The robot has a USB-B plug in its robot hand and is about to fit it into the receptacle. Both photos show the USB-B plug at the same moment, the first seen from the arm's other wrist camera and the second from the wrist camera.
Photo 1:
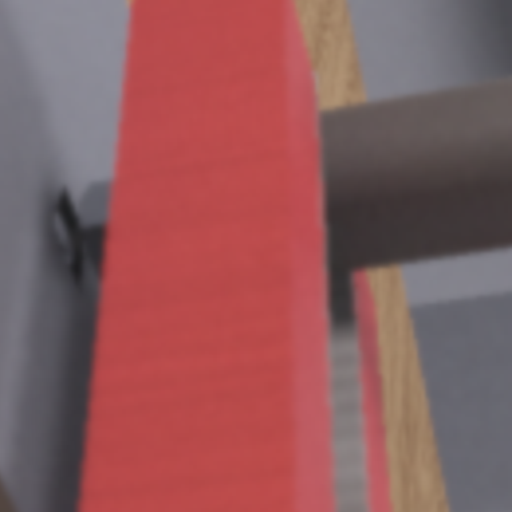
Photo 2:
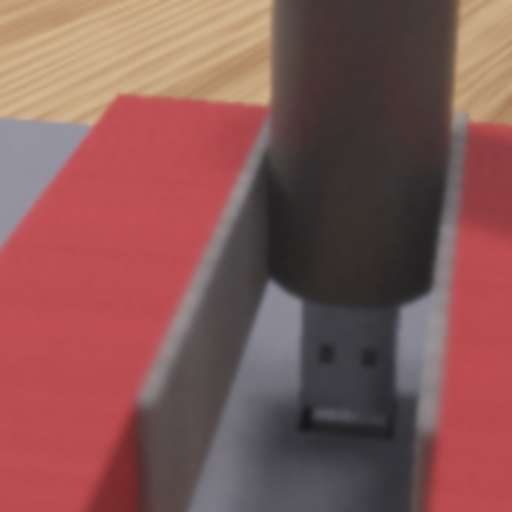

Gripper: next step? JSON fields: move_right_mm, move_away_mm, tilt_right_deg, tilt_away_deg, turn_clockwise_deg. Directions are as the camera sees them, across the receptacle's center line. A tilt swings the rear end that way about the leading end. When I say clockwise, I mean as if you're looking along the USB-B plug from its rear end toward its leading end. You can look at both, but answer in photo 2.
{"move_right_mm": 0.0, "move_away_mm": 0.0, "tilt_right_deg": 0, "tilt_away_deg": 0, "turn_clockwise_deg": 0}
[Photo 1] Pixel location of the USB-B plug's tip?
[92, 230]
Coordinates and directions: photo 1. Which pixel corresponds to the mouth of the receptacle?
[70, 233]
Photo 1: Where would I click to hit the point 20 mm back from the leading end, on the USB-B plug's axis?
[299, 197]
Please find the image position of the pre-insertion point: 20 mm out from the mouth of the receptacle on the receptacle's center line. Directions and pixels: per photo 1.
[276, 200]
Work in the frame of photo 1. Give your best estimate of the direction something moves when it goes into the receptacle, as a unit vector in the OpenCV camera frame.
[-0.97, 0.18, 0.19]
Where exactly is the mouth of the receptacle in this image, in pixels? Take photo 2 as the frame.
[350, 406]
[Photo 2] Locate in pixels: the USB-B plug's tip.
[351, 385]
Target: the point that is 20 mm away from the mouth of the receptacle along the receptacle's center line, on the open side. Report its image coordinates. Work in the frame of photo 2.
[358, 204]
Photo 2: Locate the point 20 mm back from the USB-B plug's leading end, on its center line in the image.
[359, 181]
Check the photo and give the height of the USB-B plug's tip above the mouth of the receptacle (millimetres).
2.1
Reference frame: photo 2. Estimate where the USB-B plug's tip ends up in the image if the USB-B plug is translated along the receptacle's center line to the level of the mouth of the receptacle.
[350, 406]
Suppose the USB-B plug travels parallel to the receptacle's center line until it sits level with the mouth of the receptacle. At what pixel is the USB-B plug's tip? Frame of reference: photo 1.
[70, 233]
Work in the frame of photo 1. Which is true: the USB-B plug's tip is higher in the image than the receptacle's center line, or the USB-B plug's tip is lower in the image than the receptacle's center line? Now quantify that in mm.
0.0 mm
